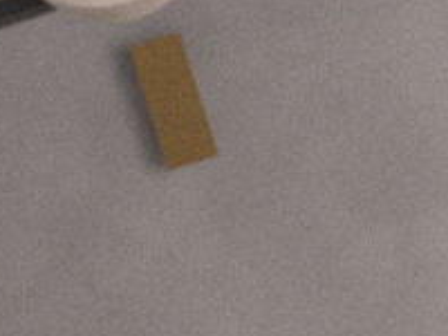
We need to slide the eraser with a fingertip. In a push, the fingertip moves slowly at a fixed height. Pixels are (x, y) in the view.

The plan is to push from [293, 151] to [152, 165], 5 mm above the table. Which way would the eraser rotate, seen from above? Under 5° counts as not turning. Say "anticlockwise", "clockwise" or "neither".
clockwise
